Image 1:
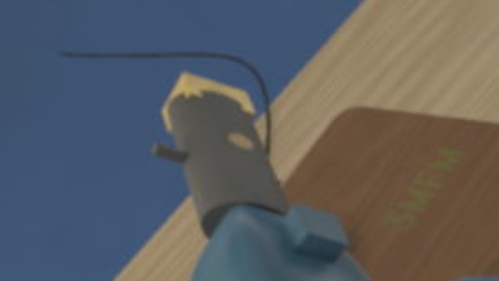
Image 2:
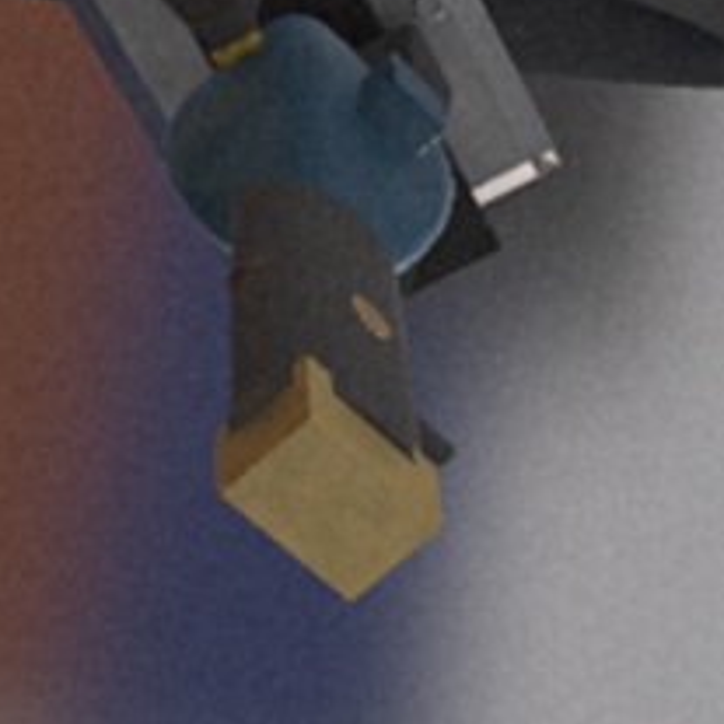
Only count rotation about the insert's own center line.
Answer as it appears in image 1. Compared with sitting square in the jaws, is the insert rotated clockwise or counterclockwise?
Clockwise

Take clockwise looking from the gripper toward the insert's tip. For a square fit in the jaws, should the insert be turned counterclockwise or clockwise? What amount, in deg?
Counterclockwise, 16°

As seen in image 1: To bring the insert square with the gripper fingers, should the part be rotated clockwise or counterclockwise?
Counterclockwise

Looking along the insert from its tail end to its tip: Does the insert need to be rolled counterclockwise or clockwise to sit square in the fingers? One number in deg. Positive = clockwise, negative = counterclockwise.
-16
